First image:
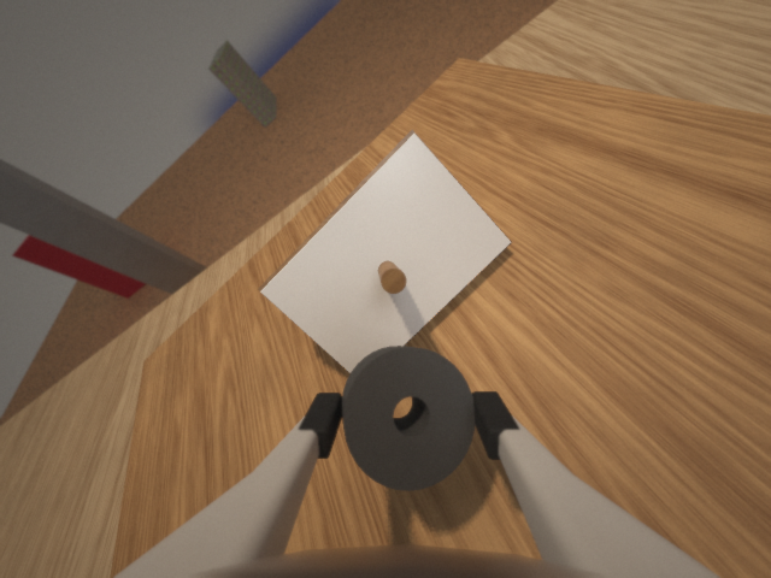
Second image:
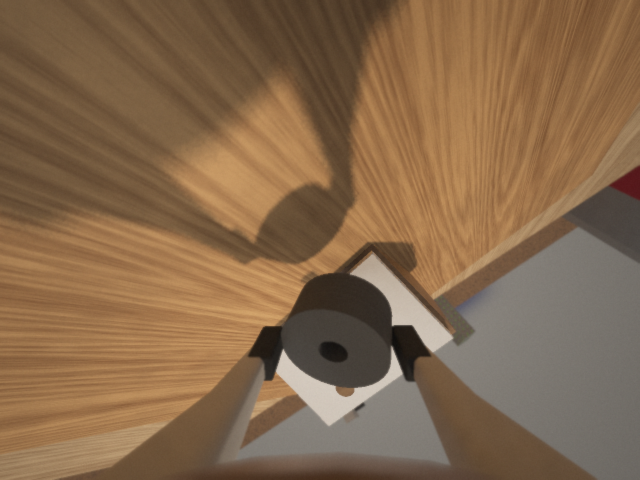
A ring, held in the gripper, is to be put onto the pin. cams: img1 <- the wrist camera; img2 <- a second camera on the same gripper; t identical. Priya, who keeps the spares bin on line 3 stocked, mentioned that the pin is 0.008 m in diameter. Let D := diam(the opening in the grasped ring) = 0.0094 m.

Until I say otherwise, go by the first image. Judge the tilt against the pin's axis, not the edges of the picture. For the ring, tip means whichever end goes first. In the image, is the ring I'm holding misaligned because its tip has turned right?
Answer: No

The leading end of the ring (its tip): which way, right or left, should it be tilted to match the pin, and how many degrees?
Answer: Right, 11°

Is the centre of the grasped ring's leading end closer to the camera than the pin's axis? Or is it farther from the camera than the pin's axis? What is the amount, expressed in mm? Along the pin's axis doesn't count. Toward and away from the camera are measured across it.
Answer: 36.1 mm farther

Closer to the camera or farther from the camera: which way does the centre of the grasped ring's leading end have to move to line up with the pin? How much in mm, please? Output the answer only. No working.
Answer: 36.1 mm closer

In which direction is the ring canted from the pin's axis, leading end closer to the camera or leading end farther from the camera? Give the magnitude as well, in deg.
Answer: 17° farther

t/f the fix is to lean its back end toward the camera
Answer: false
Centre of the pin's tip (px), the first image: (393, 281)
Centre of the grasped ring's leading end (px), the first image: (397, 402)
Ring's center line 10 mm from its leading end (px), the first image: (404, 409)
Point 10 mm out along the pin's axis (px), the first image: (396, 286)
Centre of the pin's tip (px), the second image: (345, 388)
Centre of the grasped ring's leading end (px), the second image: (343, 310)
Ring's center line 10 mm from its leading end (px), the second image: (338, 332)
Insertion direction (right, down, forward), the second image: [0.16, -0.17, 0.97]
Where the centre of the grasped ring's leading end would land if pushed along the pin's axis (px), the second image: (344, 304)
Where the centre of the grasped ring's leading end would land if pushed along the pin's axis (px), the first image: (395, 392)

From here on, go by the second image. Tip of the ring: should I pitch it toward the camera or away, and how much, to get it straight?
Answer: Away, 19°

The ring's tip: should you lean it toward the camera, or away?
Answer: away

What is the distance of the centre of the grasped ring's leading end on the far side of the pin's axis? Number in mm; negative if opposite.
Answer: -36.8

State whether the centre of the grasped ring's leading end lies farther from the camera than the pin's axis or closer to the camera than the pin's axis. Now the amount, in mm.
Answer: 36.8 mm closer
